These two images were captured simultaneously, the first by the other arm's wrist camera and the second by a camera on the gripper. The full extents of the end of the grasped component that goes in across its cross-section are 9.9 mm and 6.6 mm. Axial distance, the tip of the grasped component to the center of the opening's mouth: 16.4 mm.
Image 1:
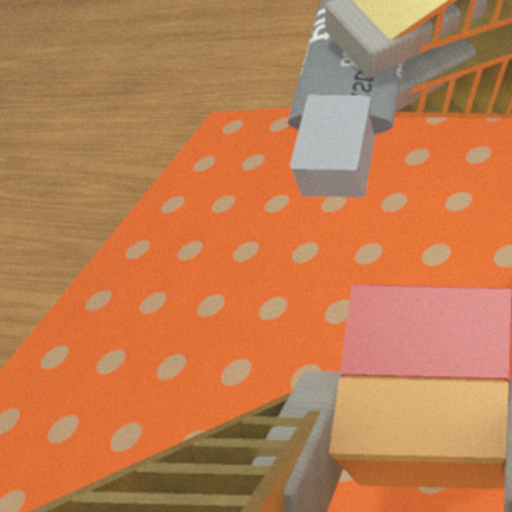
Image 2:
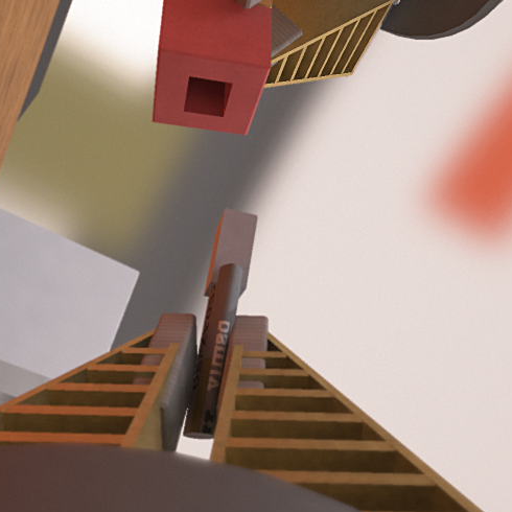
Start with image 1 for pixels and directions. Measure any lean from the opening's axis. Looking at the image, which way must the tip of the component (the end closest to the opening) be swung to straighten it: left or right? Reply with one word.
right
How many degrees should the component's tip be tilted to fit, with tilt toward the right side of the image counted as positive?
2°
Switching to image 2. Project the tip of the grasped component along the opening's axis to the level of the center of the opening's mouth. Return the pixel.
(239, 149)
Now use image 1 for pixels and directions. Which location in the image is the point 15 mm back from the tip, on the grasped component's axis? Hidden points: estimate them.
(343, 111)
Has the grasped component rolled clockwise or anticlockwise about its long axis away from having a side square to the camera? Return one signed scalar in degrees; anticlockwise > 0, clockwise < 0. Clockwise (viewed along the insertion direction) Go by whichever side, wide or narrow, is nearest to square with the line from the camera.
-19
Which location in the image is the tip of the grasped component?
(327, 183)
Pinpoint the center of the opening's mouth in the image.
(437, 311)
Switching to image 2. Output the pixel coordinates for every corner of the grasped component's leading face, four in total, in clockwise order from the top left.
(225, 207), (257, 215), (247, 232), (218, 226)
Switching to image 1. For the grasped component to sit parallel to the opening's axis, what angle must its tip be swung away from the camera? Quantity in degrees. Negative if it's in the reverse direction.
7
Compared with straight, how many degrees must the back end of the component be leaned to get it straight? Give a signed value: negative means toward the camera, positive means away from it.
-7°
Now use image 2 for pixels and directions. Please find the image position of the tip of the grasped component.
(236, 220)
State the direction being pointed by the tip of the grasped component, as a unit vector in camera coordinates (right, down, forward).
[0.12, -0.90, 0.42]
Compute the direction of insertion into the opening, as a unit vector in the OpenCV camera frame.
[-0.01, -0.92, 0.39]
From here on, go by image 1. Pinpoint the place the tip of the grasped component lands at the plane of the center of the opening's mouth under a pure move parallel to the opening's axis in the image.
(311, 283)
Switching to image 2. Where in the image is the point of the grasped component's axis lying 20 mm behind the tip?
(219, 317)
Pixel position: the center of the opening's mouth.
(207, 97)
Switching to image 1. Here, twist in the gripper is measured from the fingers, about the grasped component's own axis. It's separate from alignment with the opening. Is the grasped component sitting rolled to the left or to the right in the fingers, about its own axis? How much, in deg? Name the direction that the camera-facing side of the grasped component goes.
left, 14°
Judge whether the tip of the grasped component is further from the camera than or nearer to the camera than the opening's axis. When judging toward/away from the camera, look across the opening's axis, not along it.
nearer
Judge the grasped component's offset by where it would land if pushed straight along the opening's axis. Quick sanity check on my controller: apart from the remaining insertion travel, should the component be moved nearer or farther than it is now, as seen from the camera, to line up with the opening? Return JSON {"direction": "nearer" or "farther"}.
{"direction": "farther"}
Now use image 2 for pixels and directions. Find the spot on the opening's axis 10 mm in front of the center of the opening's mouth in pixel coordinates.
(204, 145)
